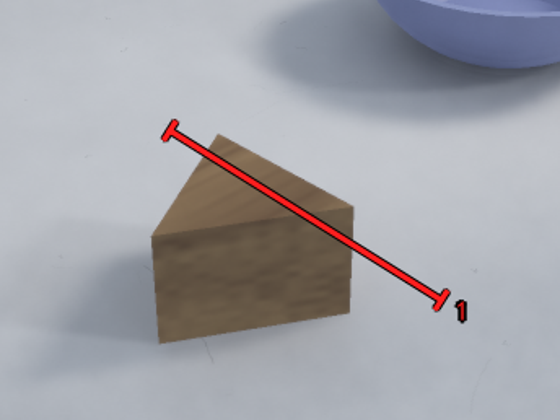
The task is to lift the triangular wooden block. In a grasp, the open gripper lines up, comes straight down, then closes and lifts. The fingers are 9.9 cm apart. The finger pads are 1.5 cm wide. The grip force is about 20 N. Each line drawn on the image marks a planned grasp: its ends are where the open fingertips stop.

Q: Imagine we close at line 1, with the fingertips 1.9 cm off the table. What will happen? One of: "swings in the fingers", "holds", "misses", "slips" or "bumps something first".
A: holds
